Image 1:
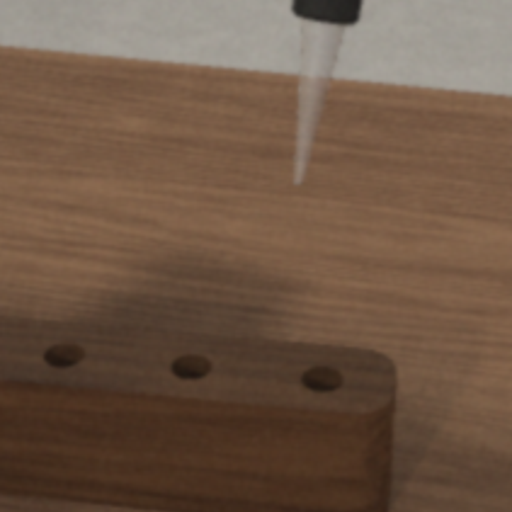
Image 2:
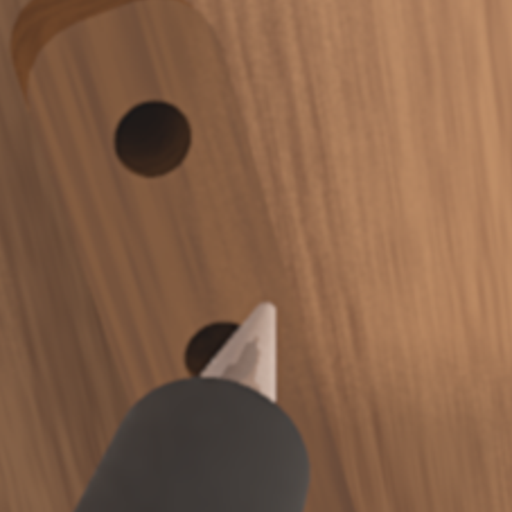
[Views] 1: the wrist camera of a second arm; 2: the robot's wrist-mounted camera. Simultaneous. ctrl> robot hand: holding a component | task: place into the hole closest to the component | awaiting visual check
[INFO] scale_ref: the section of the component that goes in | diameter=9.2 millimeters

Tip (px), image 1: [298, 183]
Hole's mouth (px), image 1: [322, 379]
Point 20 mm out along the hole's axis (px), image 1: [323, 311]
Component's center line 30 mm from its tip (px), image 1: [320, 44]
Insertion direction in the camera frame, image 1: [0.02, 0.81, 0.58]
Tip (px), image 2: [265, 312]
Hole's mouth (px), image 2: [152, 139]
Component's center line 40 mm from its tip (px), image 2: [200, 490]
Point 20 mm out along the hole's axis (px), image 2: [178, 176]
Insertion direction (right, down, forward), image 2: [0.00, -0.39, 0.92]
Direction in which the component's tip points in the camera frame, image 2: [0.33, -0.37, 0.87]
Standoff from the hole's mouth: 54 mm
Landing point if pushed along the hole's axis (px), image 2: [172, 175]
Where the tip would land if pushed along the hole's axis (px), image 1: [298, 379]
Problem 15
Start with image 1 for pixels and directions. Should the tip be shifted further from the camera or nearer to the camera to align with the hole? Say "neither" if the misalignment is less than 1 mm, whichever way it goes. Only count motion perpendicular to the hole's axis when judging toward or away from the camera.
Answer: neither
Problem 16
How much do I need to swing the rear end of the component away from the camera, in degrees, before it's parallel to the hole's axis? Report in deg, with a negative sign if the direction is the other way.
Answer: -17
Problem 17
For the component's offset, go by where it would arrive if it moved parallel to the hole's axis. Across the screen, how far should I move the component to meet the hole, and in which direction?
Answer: 6 mm to the right
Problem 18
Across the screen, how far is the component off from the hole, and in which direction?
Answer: 6 mm to the left
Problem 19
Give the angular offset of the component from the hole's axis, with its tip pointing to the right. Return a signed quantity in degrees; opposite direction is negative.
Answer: -9
